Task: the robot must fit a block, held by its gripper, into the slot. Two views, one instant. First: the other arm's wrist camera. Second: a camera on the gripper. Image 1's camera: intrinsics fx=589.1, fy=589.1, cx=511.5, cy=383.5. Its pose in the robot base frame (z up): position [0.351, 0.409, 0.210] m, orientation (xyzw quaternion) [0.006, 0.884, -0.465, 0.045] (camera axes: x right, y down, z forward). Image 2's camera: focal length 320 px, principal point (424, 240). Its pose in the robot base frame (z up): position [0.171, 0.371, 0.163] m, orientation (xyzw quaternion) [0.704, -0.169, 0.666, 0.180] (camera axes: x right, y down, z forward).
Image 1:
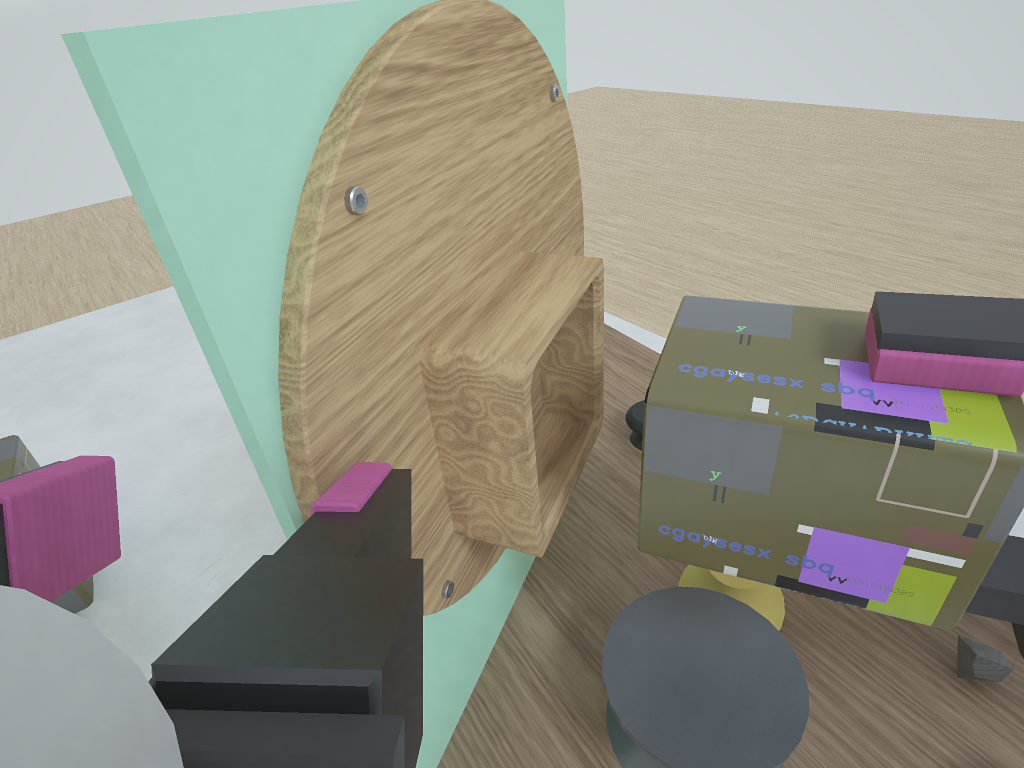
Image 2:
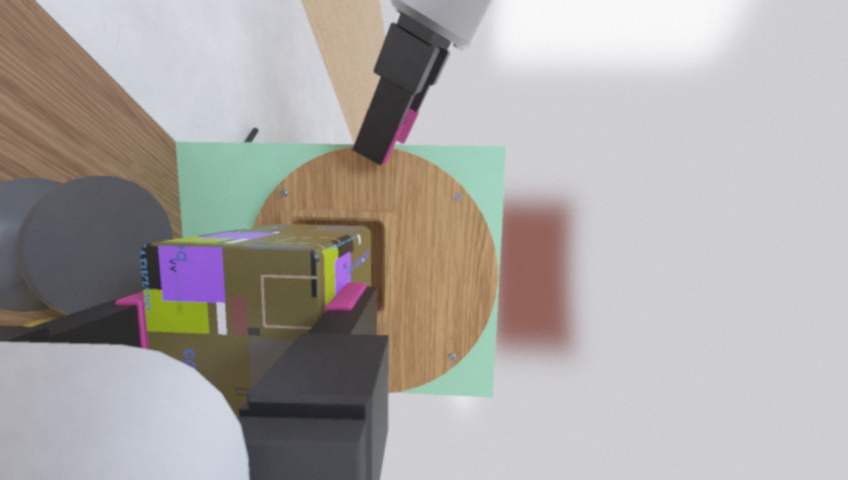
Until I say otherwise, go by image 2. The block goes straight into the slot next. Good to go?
Yes. It's lined up and straight, so slide it straight in.
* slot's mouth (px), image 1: (572, 403)
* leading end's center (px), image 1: (661, 419)
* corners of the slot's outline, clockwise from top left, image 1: (598, 277), (599, 421), (545, 537), (532, 375)
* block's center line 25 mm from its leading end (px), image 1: (748, 434)
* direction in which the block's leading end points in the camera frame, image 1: [-0.92, -0.15, 0.37]
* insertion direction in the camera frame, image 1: [-0.92, -0.16, 0.37]
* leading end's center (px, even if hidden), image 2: (319, 276)
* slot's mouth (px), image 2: (336, 266)
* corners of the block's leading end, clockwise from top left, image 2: (268, 224), (369, 227), (369, 326), (272, 322)
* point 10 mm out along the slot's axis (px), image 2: (330, 270)
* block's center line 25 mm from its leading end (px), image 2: (301, 288)
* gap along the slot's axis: 28.7 mm
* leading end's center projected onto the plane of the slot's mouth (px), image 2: (336, 266)
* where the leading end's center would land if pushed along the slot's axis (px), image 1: (572, 404)
